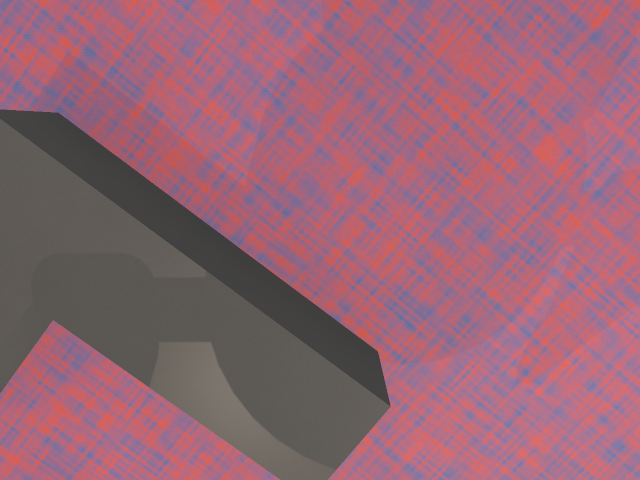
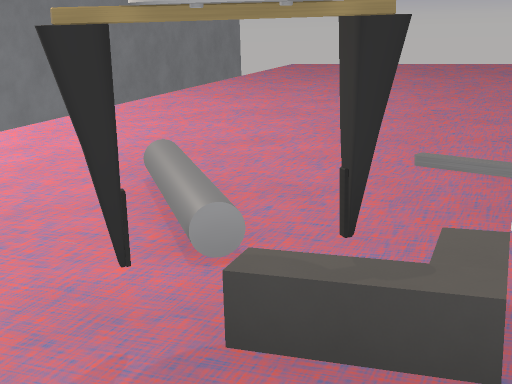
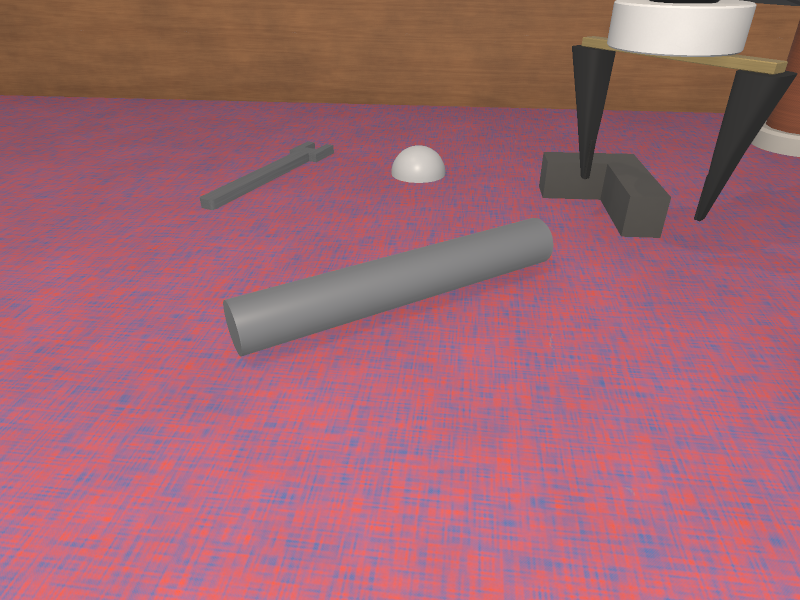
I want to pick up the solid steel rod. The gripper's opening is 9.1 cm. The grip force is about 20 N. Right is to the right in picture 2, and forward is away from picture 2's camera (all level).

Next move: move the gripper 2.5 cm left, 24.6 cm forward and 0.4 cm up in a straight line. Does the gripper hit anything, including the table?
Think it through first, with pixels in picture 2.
Path of the gripper's tip: (240, 250) to (214, 139)
Height above the table: 3.2 cm to 3.6 cm
Nothing is in the way.
Answer: No
